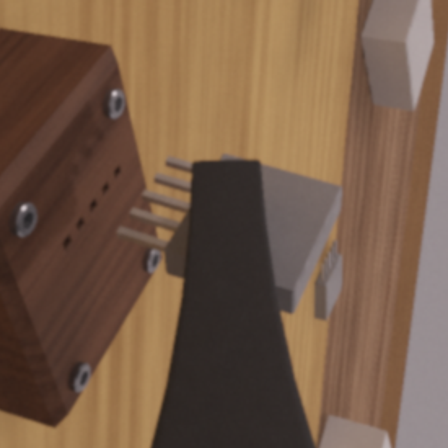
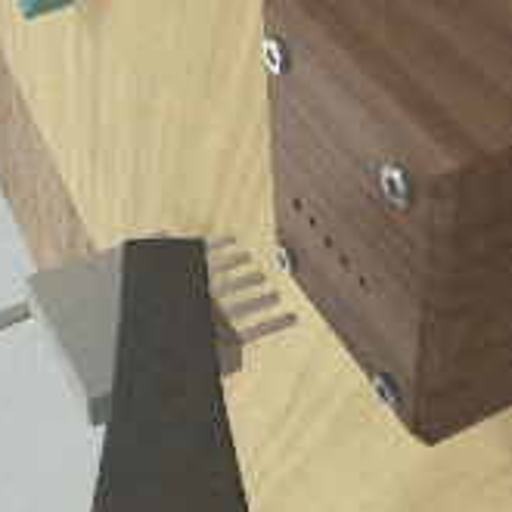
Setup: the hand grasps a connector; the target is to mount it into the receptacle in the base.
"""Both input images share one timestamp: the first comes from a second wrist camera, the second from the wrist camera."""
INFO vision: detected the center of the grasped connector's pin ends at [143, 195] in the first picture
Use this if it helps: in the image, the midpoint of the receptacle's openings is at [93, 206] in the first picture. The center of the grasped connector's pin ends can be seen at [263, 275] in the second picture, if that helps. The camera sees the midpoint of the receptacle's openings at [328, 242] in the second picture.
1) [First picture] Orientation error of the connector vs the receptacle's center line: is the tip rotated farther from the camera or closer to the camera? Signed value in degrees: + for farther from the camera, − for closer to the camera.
-4

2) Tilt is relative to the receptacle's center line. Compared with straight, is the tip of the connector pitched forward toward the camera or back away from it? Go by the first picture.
The tip is pitched forward toward the camera.

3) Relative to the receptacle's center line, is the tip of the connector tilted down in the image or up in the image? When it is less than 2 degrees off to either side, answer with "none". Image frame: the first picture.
Up

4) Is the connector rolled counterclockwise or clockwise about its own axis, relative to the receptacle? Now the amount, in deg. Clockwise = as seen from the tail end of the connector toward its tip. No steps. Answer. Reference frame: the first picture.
0 degrees

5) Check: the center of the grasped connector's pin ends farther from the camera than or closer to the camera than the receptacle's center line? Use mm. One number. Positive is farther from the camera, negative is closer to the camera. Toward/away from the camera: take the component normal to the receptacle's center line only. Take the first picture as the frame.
-1.0

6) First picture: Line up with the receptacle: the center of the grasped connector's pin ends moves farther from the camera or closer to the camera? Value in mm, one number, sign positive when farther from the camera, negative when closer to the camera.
+1.0

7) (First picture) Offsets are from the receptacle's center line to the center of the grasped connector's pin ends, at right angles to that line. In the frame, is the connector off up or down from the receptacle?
up

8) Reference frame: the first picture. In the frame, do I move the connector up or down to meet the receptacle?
down

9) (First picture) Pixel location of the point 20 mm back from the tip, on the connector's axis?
[285, 237]

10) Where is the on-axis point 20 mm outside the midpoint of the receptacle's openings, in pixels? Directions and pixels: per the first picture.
[228, 236]

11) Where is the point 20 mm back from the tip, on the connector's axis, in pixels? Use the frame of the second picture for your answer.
[97, 335]

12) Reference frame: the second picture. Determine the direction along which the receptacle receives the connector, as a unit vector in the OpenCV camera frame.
[0.89, -0.36, 0.27]

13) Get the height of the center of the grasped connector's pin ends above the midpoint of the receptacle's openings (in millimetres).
7.4 mm

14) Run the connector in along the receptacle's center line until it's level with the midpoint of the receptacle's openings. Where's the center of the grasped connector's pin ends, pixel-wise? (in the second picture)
[321, 250]

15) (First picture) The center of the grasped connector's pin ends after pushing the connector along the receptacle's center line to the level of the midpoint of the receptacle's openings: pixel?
[95, 184]

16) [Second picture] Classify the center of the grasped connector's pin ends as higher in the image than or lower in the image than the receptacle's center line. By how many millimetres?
Lower, 0.5 mm

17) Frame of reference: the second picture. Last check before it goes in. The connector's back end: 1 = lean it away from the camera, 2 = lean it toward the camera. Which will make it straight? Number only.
1

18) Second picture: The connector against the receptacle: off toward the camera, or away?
away
